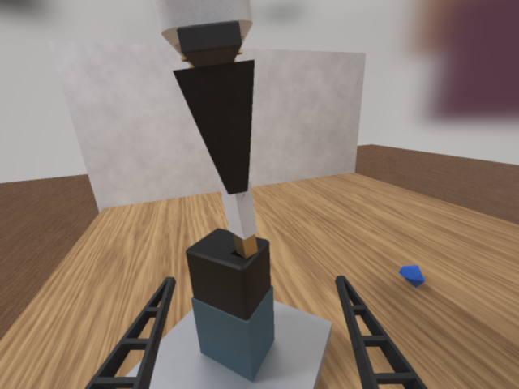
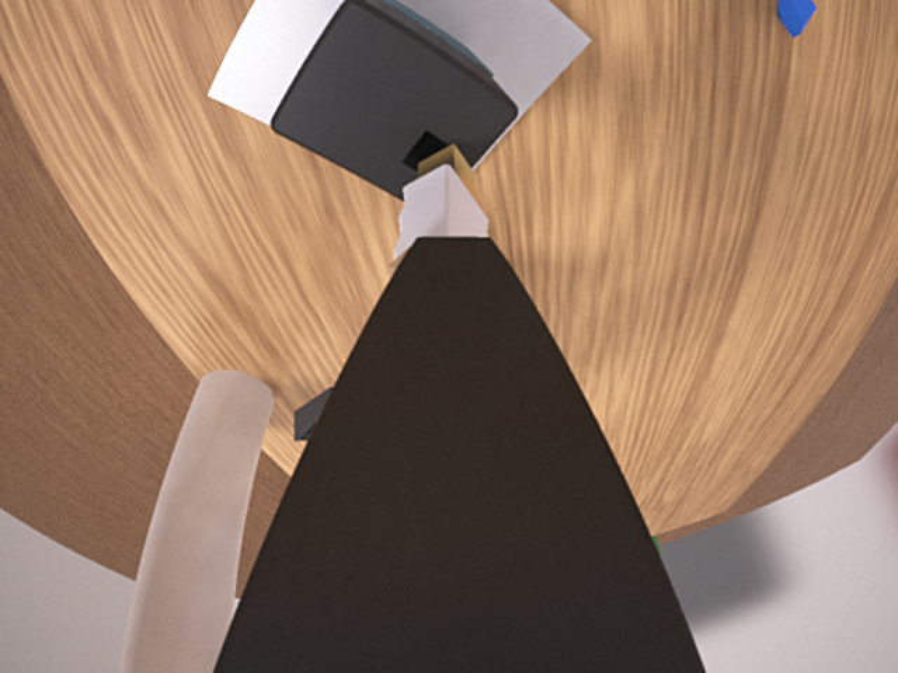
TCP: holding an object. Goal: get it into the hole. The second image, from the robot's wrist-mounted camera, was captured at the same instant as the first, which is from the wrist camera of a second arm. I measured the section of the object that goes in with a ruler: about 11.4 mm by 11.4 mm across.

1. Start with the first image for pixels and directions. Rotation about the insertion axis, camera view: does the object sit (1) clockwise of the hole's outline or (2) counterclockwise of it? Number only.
1
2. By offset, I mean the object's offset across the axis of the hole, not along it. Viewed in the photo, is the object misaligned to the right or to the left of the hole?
Right
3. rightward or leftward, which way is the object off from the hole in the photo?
rightward
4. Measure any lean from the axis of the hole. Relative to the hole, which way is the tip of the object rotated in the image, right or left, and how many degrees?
Right, 5.6 degrees
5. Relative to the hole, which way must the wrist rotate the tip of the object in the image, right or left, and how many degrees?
Left, 5.6 degrees
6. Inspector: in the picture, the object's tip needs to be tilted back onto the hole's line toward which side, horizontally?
Left
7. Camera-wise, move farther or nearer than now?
Farther
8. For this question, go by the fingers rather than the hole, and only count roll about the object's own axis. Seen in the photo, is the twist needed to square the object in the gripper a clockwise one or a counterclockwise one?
It's a clockwise twist.
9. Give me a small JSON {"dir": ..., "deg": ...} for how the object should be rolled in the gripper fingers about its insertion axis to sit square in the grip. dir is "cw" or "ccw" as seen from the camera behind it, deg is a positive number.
{"dir": "cw", "deg": 31.9}
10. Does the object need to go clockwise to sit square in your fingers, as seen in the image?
Yes
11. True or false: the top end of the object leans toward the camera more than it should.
True
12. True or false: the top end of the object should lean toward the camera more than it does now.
False
